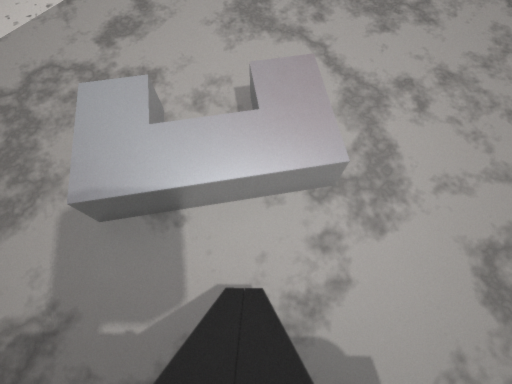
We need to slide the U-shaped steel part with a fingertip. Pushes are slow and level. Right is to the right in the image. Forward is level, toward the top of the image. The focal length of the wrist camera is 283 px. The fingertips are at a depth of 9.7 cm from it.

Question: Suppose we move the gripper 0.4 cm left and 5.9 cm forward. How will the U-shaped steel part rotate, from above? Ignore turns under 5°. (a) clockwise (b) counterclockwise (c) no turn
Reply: b

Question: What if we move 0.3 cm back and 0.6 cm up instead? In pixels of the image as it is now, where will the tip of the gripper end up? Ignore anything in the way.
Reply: (243, 306)

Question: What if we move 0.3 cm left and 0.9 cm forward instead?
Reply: (236, 271)

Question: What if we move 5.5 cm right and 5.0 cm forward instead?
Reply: (381, 167)

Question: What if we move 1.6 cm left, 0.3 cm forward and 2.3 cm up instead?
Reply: (181, 285)

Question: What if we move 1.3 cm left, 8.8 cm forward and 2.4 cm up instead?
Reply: (211, 52)

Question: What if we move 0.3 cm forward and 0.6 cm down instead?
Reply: (245, 291)
